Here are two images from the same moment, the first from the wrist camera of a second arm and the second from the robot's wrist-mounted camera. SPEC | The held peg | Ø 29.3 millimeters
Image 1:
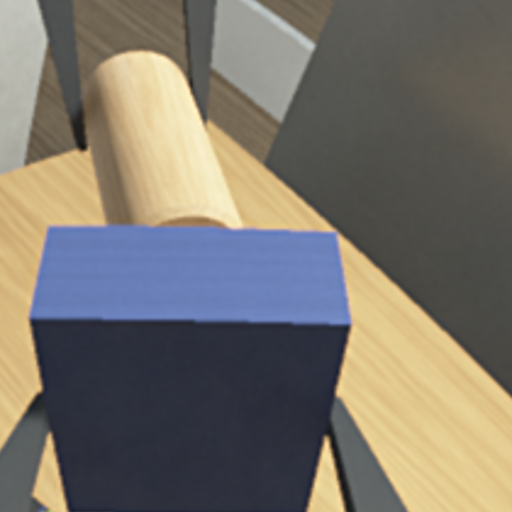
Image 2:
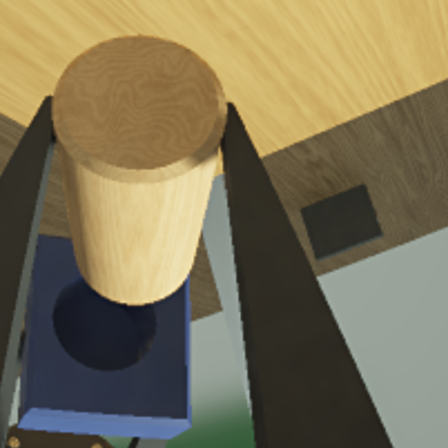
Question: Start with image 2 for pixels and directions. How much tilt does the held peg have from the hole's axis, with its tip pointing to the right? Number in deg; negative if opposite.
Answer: 13
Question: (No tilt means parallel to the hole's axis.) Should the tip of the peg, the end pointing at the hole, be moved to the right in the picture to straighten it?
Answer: No
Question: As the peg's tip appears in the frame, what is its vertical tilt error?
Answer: Tip tilted up
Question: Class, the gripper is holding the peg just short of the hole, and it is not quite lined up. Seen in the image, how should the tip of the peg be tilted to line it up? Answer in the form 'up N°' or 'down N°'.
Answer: down 3°
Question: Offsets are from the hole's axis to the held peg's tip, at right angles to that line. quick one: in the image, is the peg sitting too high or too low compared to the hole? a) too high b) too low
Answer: a
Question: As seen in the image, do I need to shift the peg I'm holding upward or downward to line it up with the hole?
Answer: downward
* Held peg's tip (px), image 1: (182, 261)
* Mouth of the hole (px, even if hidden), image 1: (177, 341)
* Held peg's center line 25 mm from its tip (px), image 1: (161, 189)
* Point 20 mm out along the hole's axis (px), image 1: (179, 269)
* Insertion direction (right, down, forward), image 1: [0.01, 0.81, -0.59]
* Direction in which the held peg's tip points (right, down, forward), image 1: [0.24, 0.82, -0.52]
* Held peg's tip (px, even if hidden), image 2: (134, 249)
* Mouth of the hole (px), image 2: (105, 319)
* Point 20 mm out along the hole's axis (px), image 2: (121, 295)
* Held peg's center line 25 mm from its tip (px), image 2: (135, 207)
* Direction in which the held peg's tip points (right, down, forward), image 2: [-0.07, 0.47, 0.88]
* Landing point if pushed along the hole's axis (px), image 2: (107, 293)
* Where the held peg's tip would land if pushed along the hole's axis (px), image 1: (179, 371)
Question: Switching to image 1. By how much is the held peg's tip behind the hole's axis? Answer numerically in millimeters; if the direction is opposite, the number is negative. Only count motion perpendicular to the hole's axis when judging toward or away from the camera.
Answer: 8.1
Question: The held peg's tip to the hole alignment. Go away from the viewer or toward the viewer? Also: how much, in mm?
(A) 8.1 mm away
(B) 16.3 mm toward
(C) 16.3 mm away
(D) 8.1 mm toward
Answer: D
